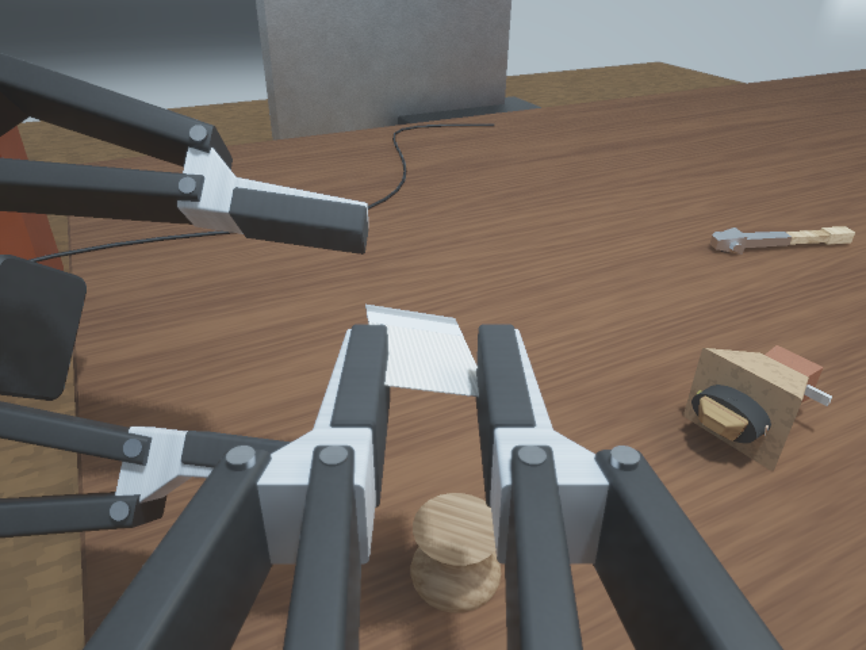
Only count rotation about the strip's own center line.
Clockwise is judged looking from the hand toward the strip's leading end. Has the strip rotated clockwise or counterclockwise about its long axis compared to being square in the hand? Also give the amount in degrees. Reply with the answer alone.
15 degrees clockwise
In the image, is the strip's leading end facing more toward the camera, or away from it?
away
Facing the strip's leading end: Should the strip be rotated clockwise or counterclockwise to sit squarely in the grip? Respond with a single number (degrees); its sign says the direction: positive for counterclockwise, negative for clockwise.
-15
